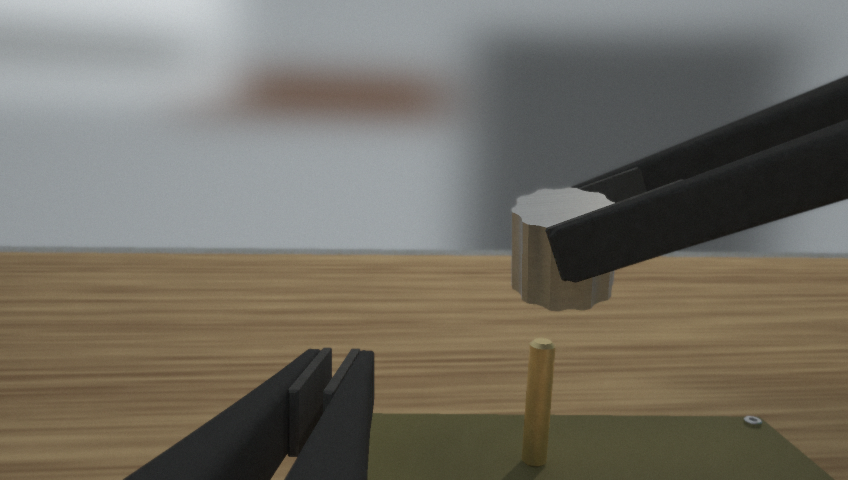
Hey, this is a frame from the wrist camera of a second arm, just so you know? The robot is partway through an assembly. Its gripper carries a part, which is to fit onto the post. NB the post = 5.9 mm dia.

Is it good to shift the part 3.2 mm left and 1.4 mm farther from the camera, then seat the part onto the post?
Not yet. Swing the part's top 2 degrees right and 16 degrees farther from the camera, pivoting on its leading end. Then make that move, and guide it straight on.
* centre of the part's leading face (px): [562, 284]
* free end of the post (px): [542, 341]
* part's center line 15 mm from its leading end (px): [564, 223]
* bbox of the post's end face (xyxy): [533, 338, 551, 344]
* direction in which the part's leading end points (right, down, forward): [0.06, 0.89, 0.45]
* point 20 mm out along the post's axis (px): [549, 255]
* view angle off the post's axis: 71 degrees
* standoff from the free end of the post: 14.0 mm
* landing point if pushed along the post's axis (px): [557, 344]
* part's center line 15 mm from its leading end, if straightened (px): [567, 217]
